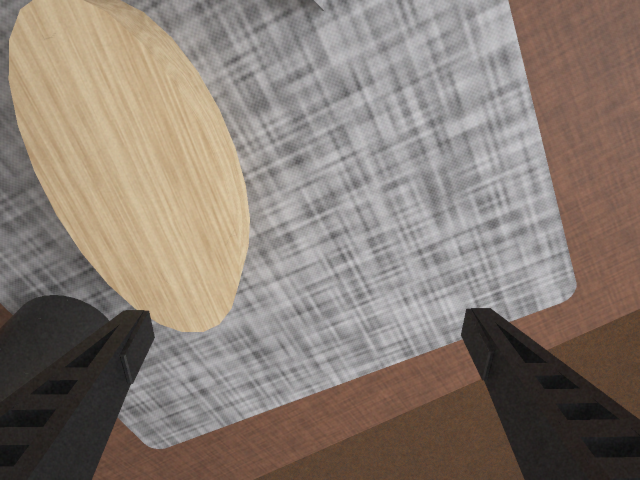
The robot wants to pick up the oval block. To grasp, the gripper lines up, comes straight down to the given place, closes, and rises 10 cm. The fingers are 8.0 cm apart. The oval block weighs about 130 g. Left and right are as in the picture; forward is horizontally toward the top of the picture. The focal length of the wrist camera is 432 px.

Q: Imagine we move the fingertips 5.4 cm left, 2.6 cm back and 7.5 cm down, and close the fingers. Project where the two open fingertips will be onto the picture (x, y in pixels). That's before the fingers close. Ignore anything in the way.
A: (93, 263) and (278, 262)

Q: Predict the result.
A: It's held firmly, and lifts cleanly.

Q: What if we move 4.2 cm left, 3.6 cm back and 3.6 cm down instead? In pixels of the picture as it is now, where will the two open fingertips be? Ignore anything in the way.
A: (86, 341) and (305, 340)

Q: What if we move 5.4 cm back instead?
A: (183, 462) and (436, 458)

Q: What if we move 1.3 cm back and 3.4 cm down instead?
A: (191, 291) and (425, 290)
